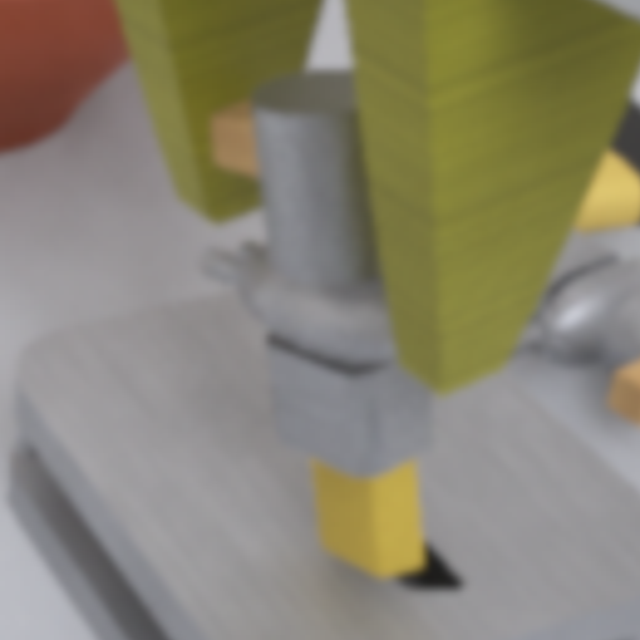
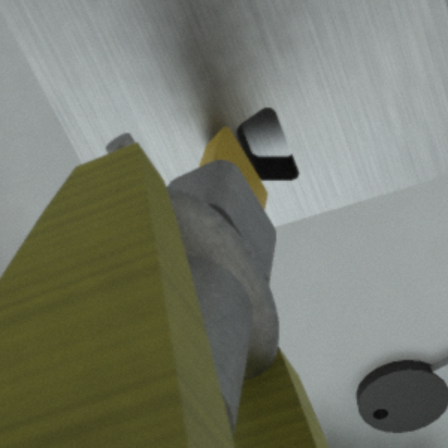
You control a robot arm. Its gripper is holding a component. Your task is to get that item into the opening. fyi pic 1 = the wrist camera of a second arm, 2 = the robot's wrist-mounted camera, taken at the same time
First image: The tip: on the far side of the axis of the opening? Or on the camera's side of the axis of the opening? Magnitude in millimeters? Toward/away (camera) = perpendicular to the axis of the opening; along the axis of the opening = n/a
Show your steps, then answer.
The first image: tip at x=366, y=553, opening at x=404, y=551
The second image: tip at x=234, y=165, opening at x=266, y=148
Let g be the gap along the axis, d the offset away from the first image's camera, and s the offset to the right in the first image
s ≈ -4.7 mm
In the first image it looks -1.3 mm out along the axis: 0.77 g + 0.64 d + 0.01 s = -1.3
In the second image it looks 2.2 mm out along the axis: 0.61 g - 0.69 d + 0.39 s = 2.2
Solving: g = 1.9 mm, d = -4.2 mm
So: Camera's side, 4.2 mm

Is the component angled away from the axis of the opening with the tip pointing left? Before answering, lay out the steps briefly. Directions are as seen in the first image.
Tip at x=366, y=553
50 mm back along its center line: x=330, y=197
If it were straight, that would be at x=427, y=224
The difference has a component of 102.5 px left
At about 8.71 px/mm, that's 102.5 / 8.71 = 11.8 mm
Its tail end leans asin(11.8 / 50) = 14° that way, so its tip points right
So: No

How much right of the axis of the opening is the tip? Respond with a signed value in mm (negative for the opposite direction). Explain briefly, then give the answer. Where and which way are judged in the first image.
Tip at x=366, y=553, opening at x=404, y=551
Gap along the axis ≈ 1.8 mm
Pushed straight in, it lands at x=364, y=564
Its miss has a component of 37.4 px left
Scale that way ≈ 7.93 px/mm
Offset = 37.4 / 7.93 = 4.7 mm
So: -4.7

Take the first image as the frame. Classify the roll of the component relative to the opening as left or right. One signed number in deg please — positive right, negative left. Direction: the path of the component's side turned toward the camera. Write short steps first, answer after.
Across its tip, its midline runs from x=350, y=562 to x=382, y=544
Matched to the opening, that would run from x=347, y=561 to x=385, y=546
So it's rolled about 11° right
So: 11

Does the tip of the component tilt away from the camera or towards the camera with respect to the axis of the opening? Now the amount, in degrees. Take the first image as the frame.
Towards, 6 deg
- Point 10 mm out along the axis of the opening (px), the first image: x=416, y=492
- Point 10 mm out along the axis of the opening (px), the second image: x=271, y=184
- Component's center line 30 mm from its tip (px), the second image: x=209, y=258
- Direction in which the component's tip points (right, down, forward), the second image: [0.12, -0.31, 0.94]
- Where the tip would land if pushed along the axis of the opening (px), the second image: x=233, y=159
